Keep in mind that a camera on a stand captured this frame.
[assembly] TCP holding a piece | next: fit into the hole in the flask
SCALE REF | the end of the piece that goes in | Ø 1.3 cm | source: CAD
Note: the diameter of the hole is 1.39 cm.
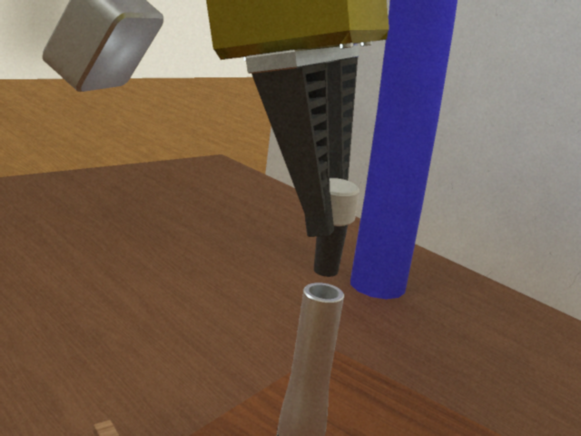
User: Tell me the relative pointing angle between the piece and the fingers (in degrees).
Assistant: 17°
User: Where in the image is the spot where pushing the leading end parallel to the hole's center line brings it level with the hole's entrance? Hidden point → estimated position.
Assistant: (322, 291)
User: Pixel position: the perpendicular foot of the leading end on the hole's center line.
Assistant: (327, 270)
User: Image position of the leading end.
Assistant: (325, 270)
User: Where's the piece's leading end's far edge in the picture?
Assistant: (326, 264)
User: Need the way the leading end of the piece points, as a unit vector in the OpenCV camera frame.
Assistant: [-0.10, 0.90, 0.41]
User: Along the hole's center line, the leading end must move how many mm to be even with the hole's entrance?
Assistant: 10.6 mm
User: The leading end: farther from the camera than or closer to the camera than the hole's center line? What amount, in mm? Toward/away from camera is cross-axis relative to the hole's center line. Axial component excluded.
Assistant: Closer, 0.1 mm
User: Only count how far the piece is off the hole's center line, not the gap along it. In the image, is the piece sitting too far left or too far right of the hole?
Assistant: Left
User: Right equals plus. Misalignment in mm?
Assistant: -0.7 mm
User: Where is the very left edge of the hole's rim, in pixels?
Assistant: (308, 289)
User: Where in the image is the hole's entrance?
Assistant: (323, 291)
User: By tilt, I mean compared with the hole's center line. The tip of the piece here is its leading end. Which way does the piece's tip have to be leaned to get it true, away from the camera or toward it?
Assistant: Toward
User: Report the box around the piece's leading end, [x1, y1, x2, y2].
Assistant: [313, 264, 338, 276]
